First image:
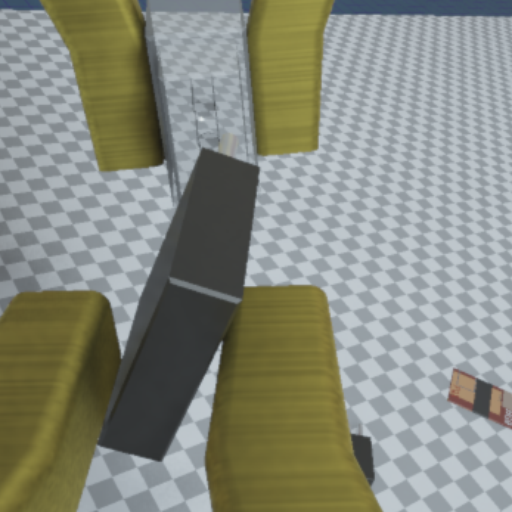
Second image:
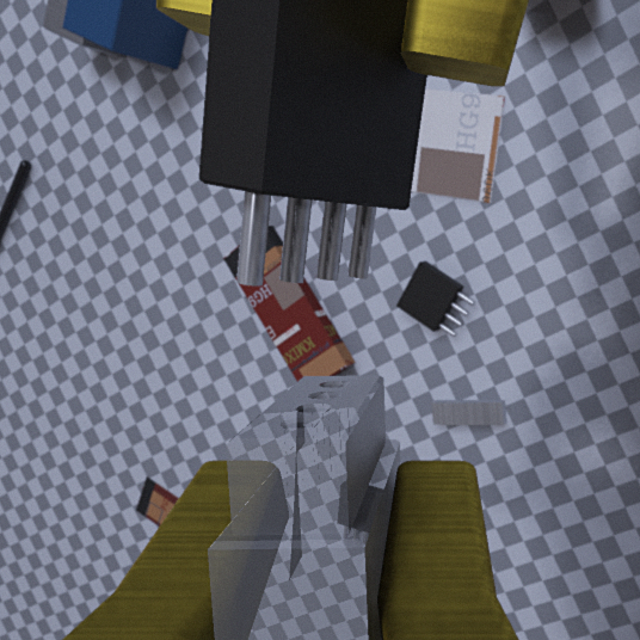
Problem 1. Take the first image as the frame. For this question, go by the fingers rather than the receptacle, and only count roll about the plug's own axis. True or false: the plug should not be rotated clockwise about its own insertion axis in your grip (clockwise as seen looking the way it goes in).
True

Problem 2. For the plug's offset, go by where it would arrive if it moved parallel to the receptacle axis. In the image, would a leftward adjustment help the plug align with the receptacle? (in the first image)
No

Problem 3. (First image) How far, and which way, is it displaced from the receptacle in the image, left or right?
0.8 mm left

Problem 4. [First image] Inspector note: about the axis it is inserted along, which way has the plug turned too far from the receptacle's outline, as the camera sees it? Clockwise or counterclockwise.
clockwise

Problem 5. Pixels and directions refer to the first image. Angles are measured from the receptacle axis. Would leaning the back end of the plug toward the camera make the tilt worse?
Yes

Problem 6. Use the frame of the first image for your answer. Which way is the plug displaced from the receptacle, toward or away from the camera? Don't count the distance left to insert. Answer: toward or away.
toward

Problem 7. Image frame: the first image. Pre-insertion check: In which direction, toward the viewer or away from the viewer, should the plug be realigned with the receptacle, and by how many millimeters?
Away from the viewer, 4.1 mm

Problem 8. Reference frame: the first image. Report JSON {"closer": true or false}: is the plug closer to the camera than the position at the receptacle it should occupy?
{"closer": true}

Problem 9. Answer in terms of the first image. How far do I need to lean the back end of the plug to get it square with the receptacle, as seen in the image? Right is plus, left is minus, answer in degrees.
10°

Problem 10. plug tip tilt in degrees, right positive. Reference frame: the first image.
10
